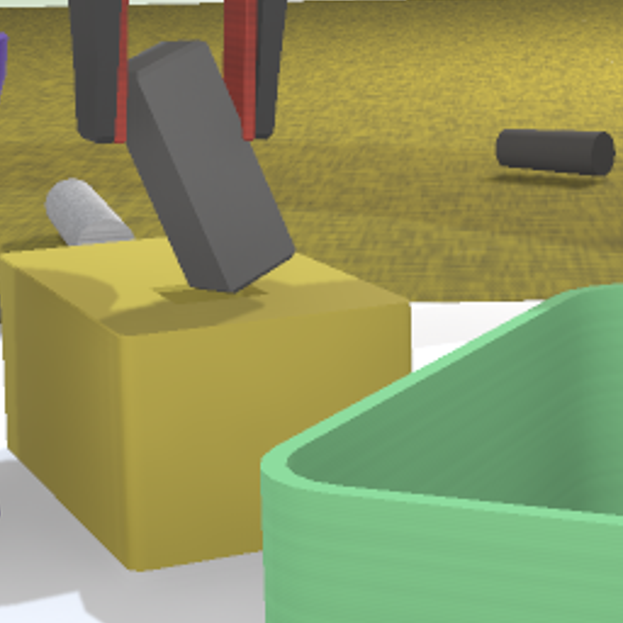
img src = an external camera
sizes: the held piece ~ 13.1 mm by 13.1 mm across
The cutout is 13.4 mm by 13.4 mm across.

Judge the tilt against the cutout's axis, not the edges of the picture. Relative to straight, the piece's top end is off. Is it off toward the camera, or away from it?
toward
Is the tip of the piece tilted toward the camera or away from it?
away
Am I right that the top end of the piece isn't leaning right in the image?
Yes
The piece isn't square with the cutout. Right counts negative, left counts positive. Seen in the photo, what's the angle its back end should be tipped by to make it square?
-21°
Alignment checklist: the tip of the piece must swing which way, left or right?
left
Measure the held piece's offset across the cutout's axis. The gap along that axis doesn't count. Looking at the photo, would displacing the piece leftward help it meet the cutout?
Yes
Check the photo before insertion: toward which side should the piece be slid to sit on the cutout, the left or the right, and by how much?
The left, 5.8 mm
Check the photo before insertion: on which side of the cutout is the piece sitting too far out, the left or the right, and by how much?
The right, 5.8 mm
